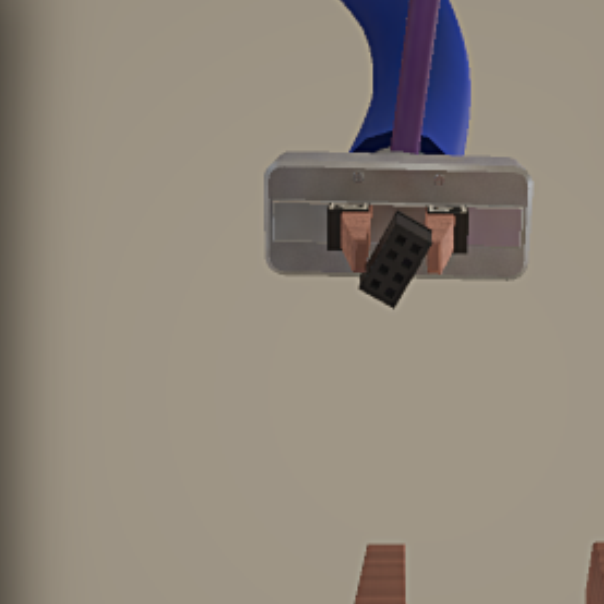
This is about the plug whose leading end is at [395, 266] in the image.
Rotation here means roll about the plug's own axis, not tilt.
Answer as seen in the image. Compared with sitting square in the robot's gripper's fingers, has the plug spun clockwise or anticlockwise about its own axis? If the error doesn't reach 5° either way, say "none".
Clockwise
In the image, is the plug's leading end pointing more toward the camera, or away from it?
Toward
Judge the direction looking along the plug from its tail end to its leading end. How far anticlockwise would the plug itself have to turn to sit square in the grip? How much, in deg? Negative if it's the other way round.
-28
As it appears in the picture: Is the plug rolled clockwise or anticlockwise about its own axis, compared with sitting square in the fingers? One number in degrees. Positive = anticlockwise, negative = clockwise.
-28
